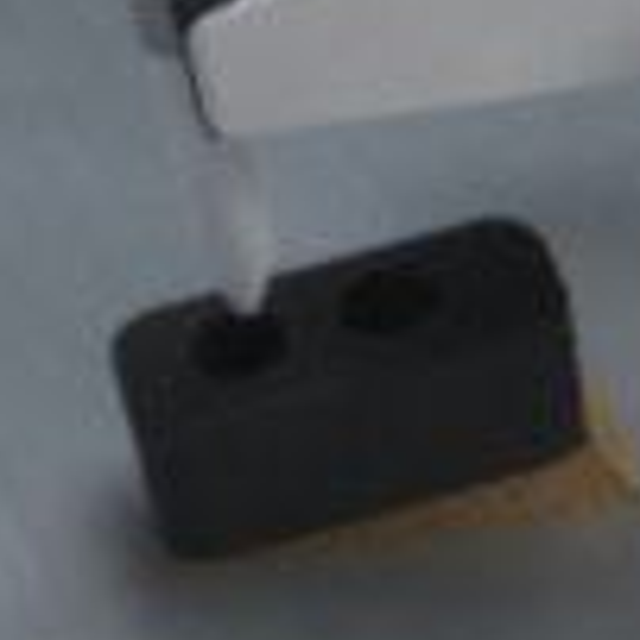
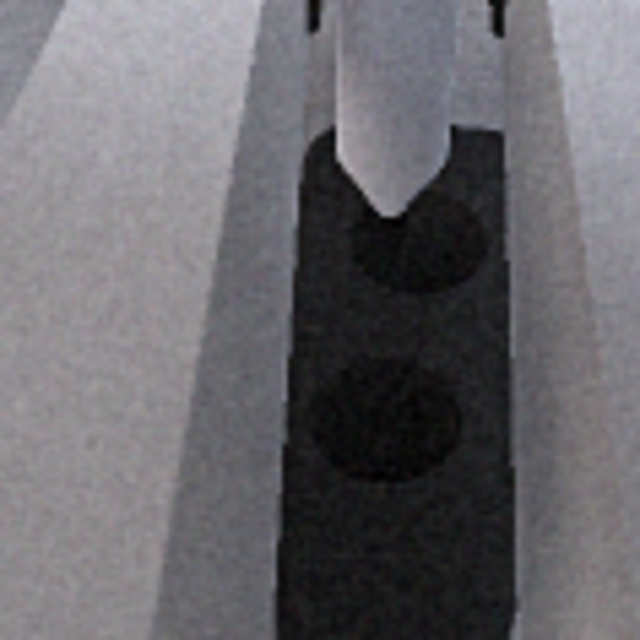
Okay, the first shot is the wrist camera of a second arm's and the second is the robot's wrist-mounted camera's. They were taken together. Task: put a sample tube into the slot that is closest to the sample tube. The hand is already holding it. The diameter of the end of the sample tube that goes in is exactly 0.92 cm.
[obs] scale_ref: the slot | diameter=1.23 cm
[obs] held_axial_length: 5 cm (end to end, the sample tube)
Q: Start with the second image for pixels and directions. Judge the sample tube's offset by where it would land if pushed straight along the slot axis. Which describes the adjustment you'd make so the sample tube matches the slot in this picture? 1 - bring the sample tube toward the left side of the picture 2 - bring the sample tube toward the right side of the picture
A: 2
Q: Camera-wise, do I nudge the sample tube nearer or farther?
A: farther
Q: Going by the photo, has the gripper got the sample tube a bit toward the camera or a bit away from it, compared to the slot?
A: A bit toward the camera, 1.9 mm.
